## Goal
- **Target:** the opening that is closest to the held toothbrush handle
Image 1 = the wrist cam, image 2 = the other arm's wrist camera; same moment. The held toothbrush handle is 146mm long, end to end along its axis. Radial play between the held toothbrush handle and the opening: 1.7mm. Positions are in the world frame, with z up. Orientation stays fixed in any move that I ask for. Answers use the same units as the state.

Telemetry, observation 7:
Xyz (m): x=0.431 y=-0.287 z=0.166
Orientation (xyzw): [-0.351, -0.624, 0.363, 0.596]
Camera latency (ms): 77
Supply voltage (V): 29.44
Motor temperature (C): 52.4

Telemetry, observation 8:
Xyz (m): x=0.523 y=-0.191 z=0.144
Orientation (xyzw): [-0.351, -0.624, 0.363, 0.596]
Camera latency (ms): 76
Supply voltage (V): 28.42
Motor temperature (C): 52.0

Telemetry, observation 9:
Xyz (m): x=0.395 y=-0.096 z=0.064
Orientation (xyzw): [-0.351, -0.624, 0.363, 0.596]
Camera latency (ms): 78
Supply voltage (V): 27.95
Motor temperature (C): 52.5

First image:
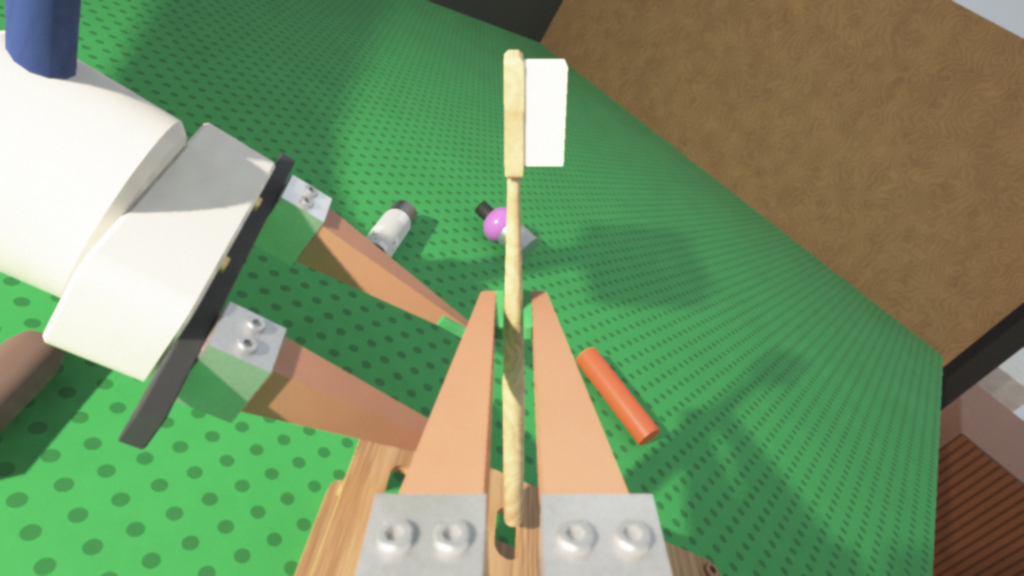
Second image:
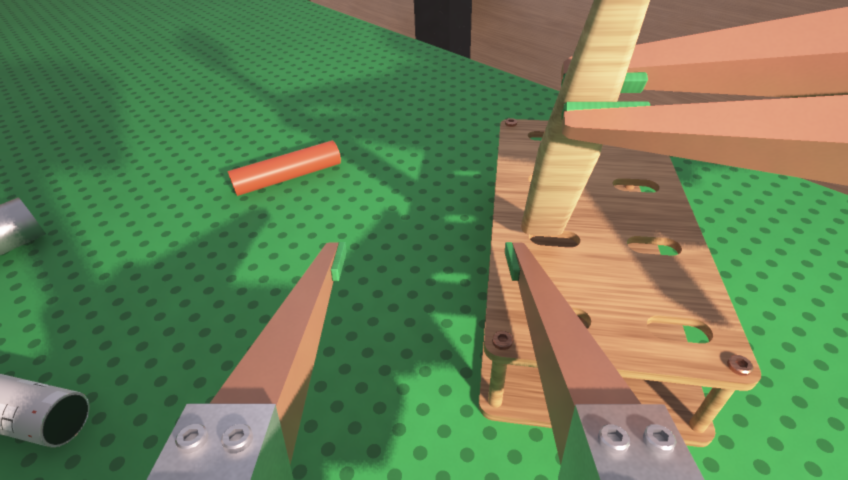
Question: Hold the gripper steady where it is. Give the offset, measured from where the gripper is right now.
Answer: x=0.000 y=0.000 z=0.000
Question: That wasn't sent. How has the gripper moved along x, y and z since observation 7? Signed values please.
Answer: x=-0.036 y=0.191 z=-0.102
